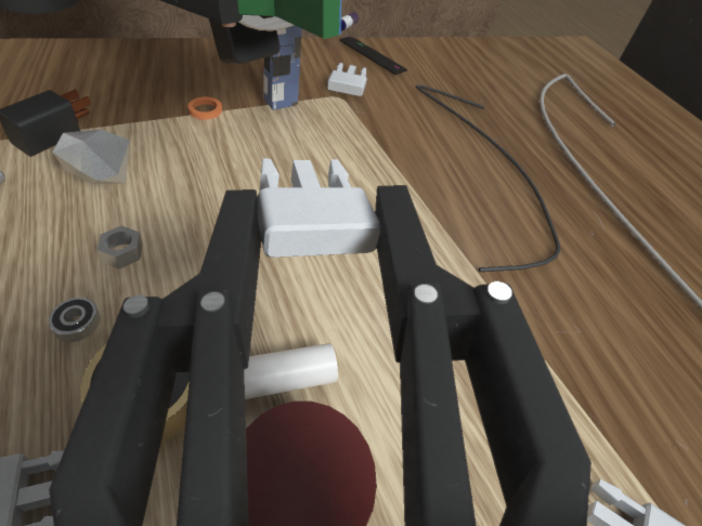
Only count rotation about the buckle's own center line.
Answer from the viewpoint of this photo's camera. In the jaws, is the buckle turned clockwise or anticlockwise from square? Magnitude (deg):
clockwise, 9°
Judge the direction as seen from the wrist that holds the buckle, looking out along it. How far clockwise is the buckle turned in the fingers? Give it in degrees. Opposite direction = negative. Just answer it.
9
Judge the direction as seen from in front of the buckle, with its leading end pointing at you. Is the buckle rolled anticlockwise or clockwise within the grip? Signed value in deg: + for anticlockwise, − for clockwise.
9
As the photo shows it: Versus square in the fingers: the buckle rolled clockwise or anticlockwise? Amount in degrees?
clockwise, 9°
